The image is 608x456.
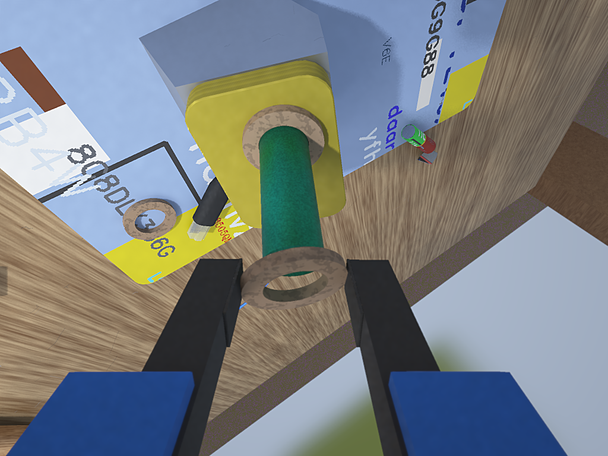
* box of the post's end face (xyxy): [262, 245, 325, 276]
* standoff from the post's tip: 3.6 mm
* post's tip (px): (294, 262)
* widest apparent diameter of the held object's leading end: 106 px
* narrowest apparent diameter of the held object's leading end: 48 px
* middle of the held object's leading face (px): (293, 275)
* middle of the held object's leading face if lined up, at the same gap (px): (295, 272)
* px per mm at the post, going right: 3.2

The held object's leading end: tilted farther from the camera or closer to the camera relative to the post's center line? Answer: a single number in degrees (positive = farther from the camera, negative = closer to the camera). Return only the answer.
0
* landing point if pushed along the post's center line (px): (292, 265)

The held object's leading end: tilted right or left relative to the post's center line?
left

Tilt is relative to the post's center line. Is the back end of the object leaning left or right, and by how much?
Right, 6°

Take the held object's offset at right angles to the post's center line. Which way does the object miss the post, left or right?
left

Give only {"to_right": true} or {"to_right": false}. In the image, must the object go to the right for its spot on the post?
{"to_right": true}

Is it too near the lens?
No
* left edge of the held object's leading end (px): (240, 285)
